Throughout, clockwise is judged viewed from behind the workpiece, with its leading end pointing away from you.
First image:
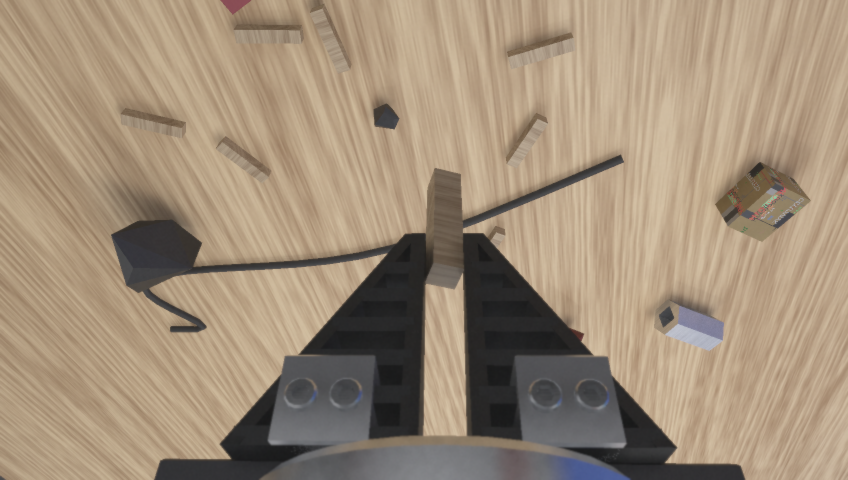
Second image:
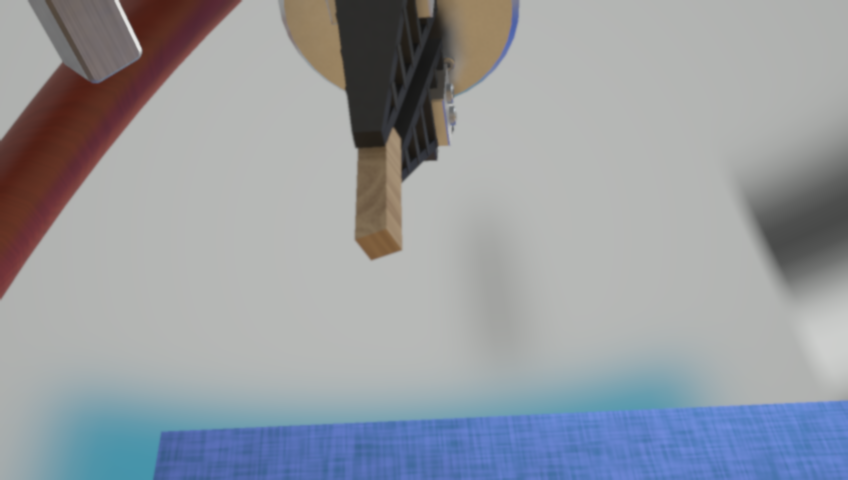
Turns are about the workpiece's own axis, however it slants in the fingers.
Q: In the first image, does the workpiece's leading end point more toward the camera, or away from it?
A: Away

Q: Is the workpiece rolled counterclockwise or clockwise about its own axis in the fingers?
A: Clockwise
